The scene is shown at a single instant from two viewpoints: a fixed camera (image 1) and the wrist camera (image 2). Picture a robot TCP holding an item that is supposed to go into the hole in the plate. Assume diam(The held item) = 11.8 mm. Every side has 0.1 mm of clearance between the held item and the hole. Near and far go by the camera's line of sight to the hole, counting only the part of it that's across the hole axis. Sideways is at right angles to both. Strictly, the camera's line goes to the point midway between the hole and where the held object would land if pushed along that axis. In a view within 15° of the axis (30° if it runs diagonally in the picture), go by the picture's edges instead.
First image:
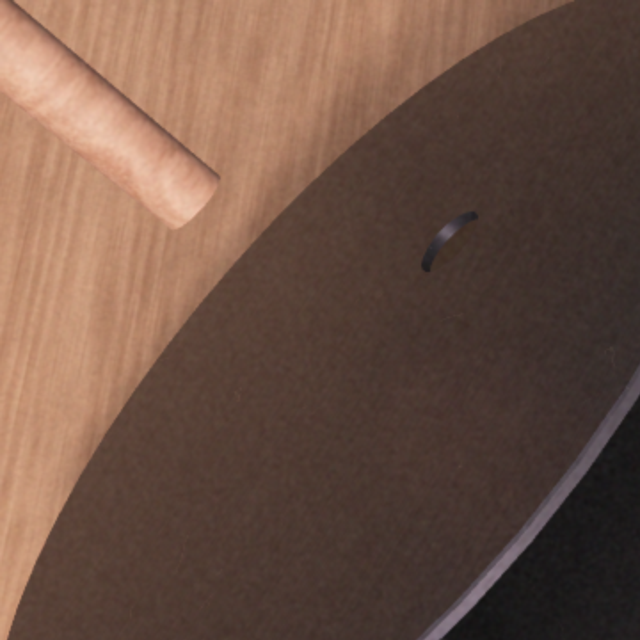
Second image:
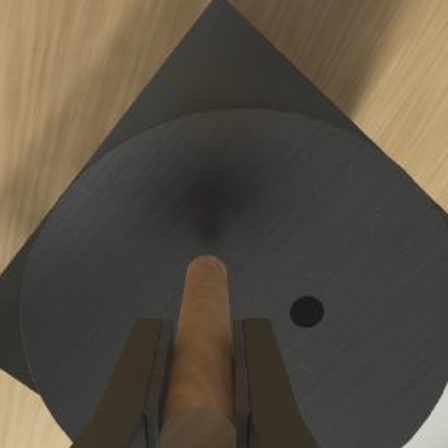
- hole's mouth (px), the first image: (449, 241)
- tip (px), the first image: (194, 201)
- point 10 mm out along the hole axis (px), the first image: (402, 198)
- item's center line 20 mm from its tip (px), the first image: (93, 118)
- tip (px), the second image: (206, 274)
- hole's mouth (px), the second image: (306, 312)
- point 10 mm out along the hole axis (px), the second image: (311, 324)
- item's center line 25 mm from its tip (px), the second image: (205, 309)
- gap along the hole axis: 23.8 mm
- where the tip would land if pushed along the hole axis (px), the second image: (208, 251)
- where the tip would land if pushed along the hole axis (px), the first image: (305, 293)
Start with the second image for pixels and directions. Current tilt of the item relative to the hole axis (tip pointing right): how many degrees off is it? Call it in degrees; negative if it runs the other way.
0
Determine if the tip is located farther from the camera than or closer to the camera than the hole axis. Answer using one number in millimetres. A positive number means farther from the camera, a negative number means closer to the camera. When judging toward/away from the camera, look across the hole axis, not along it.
-29.0
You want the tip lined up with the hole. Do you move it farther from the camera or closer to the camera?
farther
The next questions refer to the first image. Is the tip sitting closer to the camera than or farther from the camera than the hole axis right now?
farther
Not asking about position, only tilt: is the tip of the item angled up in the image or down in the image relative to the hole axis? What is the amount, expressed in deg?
0°
